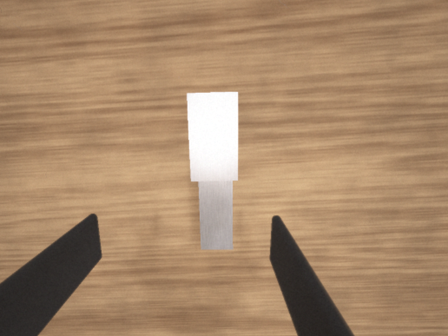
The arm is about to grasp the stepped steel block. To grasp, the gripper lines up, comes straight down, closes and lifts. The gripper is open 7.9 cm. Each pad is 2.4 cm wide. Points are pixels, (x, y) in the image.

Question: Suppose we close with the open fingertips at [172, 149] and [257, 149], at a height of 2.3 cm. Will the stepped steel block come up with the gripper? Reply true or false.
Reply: true
